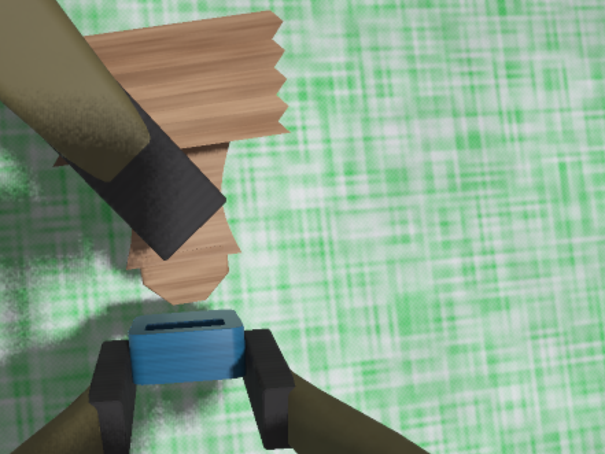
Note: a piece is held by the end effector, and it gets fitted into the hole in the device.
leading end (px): (188, 300)
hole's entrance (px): (184, 324)
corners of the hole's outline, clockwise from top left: (146, 324), (223, 318), (225, 325), (144, 330)
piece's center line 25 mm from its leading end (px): (177, 222)
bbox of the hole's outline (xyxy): [144, 318, 225, 330]
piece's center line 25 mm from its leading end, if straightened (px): (182, 221)
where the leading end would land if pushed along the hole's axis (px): (190, 330)
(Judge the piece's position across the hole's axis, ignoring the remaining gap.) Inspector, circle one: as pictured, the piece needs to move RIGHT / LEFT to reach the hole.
Left
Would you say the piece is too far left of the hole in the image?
No
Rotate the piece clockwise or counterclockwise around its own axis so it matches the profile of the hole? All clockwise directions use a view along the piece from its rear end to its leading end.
clockwise
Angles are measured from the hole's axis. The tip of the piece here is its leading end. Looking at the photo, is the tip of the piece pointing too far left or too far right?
It's pointing too far right.
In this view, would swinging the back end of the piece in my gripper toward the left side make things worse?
Yes
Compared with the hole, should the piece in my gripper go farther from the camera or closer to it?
It should go farther from the camera.
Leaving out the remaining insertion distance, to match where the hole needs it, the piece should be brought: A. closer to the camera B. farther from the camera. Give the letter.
B
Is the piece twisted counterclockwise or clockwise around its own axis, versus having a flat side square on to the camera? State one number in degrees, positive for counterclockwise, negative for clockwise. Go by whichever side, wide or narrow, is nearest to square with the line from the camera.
2
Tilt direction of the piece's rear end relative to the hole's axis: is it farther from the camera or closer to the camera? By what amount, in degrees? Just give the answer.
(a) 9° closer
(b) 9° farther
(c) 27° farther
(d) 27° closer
a
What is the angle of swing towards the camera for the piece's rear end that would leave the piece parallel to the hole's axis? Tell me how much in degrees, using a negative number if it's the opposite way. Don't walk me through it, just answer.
-9
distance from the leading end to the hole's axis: 10.0 mm
